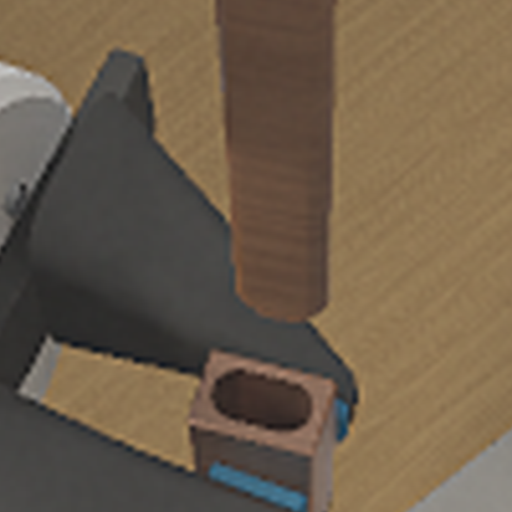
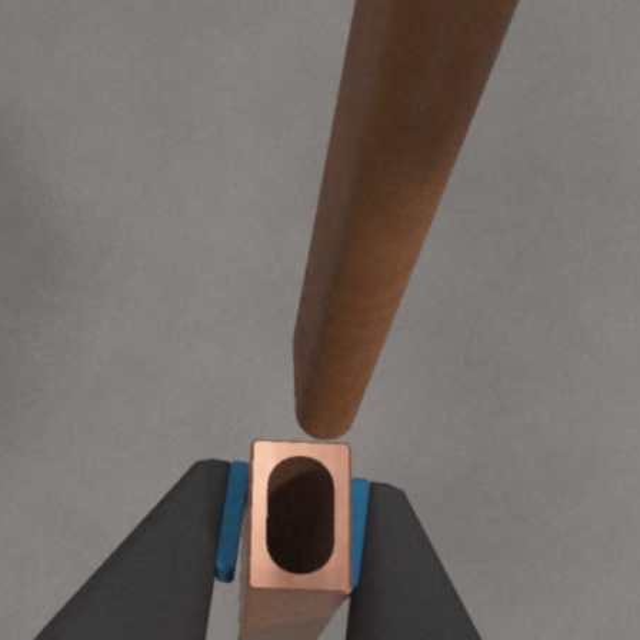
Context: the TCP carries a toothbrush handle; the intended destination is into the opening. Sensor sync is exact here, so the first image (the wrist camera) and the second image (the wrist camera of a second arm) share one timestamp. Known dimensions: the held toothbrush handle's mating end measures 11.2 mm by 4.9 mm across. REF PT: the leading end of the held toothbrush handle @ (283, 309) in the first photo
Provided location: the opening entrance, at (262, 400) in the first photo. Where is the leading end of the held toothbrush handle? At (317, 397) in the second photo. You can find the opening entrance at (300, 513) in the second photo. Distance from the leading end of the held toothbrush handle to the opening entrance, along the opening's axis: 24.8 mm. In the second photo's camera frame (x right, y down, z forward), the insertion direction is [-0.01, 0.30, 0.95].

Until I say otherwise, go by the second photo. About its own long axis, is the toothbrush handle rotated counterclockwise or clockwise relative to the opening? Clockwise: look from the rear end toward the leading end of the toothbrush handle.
Counterclockwise
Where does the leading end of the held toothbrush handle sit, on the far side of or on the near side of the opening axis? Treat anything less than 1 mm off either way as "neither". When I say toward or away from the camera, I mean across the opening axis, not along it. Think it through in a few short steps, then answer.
The second photo: leading end at (317, 397), opening at (300, 513)
The first photo: leading end at (283, 309), opening at (262, 400)
Let g be the gap along the axis, d the offset away from the second photo's camera, and s the offset to the right in the second photo
s ≈ -1.5 mm
In the second photo it looks 10.1 mm out along the axis: 0.31 g + 0.95 d + 0.02 s = 10.1
In the first photo it looks 10.9 mm out along the axis: 0.45 g - 0.49 d - 0.75 s = 10.9
Solving: g = 24.6 mm, d = 2.6 mm
Final answer: Far side
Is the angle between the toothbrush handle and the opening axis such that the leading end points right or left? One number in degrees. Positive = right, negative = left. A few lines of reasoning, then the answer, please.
Leading end at (317, 397)
30 mm back along its center line: (380, 169)
If it were straight, that would be at (377, 167)
The difference has a component of 3.4 px right
At about 18.25 px/mm, that's 3.4 / 18.25 = 0.2 mm
Its rear end leans asin(0.2 / 30) = 0° that way
Final answer: 0
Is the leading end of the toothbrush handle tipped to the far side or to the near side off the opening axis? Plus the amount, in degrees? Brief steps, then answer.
If it were straight, the toothbrush handle would be seen about 25° from end-on
It's seen about 25° from end-on
Its rear end leans 25 - 25 = 0°
Final answer: 0 degrees
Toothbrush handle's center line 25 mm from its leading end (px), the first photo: (280, 195)
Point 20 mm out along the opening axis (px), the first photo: (259, 328)
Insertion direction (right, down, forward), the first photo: [0.00, 0.39, 0.92]
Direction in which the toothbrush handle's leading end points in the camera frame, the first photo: [0.00, 0.38, 0.92]
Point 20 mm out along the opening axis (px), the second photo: (320, 449)
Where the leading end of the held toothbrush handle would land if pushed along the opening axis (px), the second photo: (293, 489)
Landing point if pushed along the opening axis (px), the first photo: (284, 401)
